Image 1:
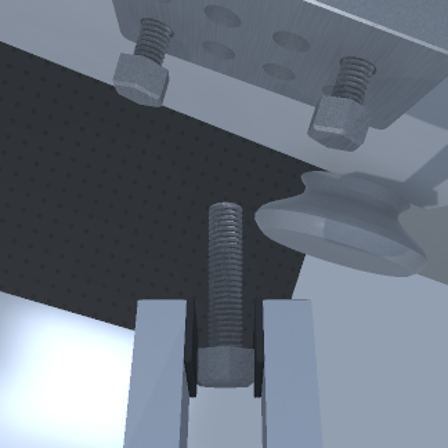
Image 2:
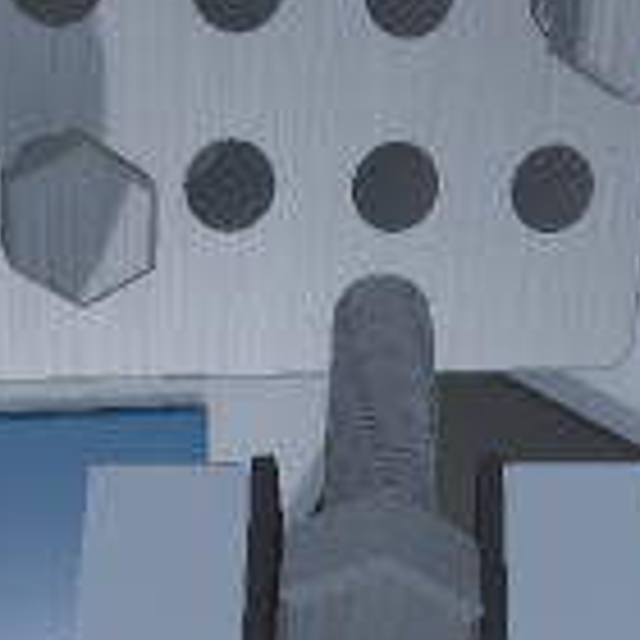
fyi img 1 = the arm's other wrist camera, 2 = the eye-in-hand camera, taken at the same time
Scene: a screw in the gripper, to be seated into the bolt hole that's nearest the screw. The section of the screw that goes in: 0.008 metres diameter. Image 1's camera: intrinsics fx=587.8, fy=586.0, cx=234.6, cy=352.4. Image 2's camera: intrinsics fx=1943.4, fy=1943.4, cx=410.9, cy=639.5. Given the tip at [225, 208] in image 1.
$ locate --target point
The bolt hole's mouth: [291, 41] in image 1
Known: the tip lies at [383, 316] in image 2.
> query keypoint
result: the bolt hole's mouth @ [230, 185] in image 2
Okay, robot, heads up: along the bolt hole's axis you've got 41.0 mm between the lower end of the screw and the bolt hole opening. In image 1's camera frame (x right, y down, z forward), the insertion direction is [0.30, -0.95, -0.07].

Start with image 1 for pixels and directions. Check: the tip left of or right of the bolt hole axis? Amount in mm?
3.0 mm left
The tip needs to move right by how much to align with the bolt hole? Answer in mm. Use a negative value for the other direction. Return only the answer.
3.0
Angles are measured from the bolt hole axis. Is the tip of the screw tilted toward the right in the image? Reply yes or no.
no
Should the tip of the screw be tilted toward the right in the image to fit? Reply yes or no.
yes
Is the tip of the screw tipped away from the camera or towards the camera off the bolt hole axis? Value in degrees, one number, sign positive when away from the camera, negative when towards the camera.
15
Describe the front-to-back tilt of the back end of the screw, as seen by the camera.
Leaning toward the camera
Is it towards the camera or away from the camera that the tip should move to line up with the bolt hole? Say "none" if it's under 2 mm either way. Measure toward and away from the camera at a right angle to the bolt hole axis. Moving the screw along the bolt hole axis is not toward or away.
none
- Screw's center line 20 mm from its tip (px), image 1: [225, 291]
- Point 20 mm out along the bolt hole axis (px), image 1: [264, 126]
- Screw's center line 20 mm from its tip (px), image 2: [380, 459]
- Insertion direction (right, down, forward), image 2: [-0.30, -0.42, 0.86]
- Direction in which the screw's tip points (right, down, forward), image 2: [0.00, -0.63, 0.78]
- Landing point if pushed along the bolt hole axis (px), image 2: [260, 198]
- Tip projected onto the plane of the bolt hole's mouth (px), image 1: [279, 35]
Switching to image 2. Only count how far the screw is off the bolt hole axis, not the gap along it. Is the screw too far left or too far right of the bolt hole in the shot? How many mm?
Right, 2.9 mm
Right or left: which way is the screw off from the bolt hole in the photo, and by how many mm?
Right, 2.9 mm
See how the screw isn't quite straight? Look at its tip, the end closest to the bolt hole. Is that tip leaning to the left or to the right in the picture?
Right
